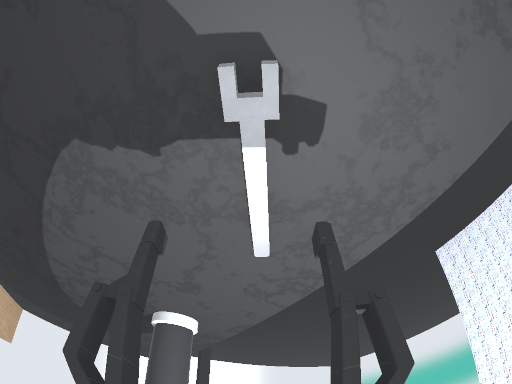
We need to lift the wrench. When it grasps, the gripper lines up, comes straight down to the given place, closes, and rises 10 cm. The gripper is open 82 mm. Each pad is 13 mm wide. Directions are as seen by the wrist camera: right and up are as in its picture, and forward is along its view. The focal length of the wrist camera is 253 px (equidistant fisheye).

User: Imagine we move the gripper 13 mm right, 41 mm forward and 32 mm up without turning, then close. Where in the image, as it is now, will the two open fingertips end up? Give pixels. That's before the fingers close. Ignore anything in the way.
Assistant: [202, 175] and [318, 175]

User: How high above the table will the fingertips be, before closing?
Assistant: 13 mm

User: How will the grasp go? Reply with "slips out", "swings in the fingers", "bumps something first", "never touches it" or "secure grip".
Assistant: never touches it

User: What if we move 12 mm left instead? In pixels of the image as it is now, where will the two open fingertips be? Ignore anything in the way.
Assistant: [145, 228] and [291, 231]

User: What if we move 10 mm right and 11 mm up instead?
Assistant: [181, 210] and [330, 210]
